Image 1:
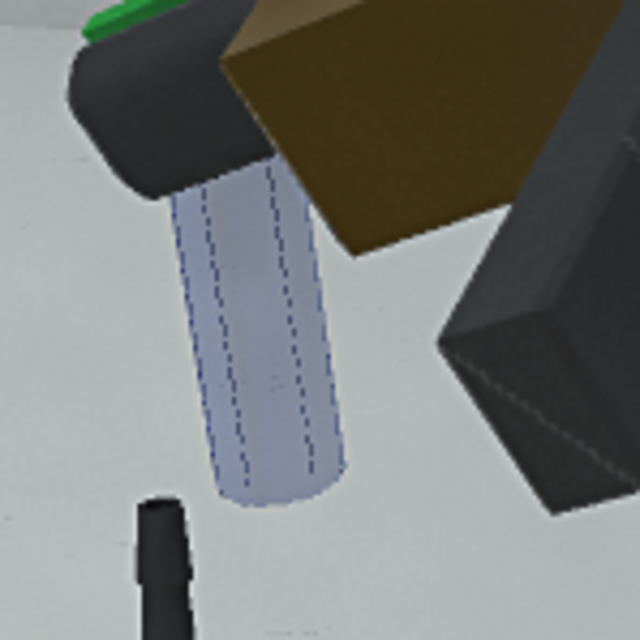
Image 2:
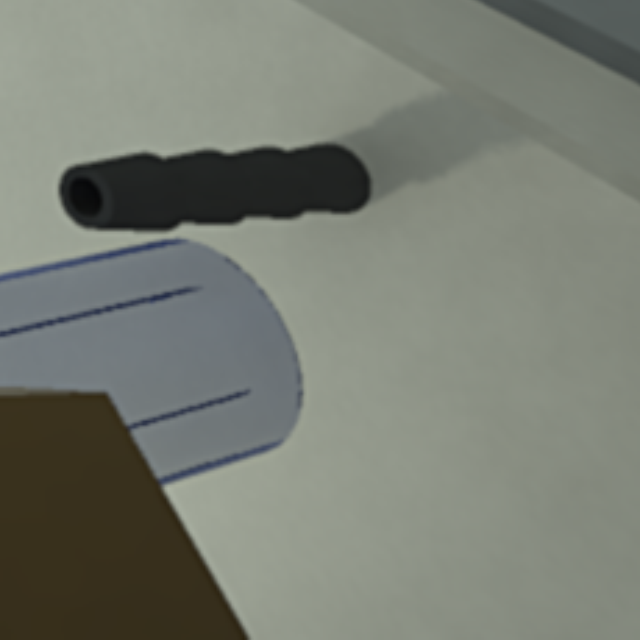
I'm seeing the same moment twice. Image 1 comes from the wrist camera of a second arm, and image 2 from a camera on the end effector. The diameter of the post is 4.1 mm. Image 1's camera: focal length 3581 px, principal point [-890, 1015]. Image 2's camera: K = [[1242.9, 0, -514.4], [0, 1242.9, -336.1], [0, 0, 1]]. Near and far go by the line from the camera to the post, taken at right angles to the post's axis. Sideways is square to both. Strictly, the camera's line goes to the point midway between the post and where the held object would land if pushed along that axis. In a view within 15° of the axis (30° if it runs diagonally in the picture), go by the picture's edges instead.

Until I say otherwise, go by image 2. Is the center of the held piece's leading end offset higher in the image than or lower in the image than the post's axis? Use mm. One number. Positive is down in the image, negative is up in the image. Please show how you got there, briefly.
Leading end at [210, 341], post at [85, 197]
Gap along the axis ≈ 2.8 mm
Pushed straight on, it lands at [246, 335]
Its miss has a component of 159.4 px down in the image
Scale that way ≈ 23.13 px/mm
Offset = 159.4 / 23.13 = 6.9 mm
=> 6.9
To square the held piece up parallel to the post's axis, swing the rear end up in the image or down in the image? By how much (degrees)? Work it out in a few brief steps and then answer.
Leading end at [210, 341]
10 mm back along its center line: [51, 383]
If it were straight, that would be at [69, 366]
The difference has a component of 17.1 px down in the image
At about 28.09 px/mm, that's 17.1 / 28.09 = 0.6 mm
Its rear end leans asin(0.6 / 10) = 3° that way, so its leading end points up in the image
=> 3 degrees up
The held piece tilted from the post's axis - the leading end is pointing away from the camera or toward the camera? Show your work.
Leading end at [210, 341]
10 mm back along its center line: [51, 383]
If it were straight, that would be at [69, 366]
The difference has a component of 23.5 px away from the camera
At about 19.52 px/mm, that's 23.5 / 19.52 = 1.2 mm
Its rear end leans asin(1.2 / 10) = 7° that way, so its leading end points toward the camera
=> Toward
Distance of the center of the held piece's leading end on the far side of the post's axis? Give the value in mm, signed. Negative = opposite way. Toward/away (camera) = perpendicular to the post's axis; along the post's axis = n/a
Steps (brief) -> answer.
Image 2: leading end at [210, 341], post at [85, 197]
Image 1: leading end at [280, 478], post at [160, 505]
Let g be the gap along the axis, d the offset away from image 2's camera, and s the offset downward in image 2
s ≈ 6.9 mm
In image 2 it looks -3.7 mm out along the axis: 0.6 g + 0.8 d - 0.06 s = -3.7
In image 1 it looks 1.1 mm out along the axis: 0.93 g - 0.13 d - 0.34 s = 1.1
Solving: g = 2.8 mm, d = -6.2 mm
=> -6.2
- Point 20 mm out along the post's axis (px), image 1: [143, 241]
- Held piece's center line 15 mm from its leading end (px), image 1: [251, 286]
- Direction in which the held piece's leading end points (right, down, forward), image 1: [0.30, 0.81, 0.51]
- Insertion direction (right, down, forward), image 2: [0.87, 0.15, 0.47]
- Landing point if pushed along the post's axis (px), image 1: [282, 515]
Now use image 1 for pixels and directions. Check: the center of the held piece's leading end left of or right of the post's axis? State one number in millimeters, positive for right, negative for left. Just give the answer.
8.4
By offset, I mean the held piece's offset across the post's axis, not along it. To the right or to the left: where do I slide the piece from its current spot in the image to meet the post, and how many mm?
To the left, 8.4 mm
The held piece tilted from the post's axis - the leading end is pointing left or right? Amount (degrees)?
5 degrees right
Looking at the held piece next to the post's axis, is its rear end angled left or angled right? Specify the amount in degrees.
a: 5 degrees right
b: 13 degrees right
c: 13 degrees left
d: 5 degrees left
d
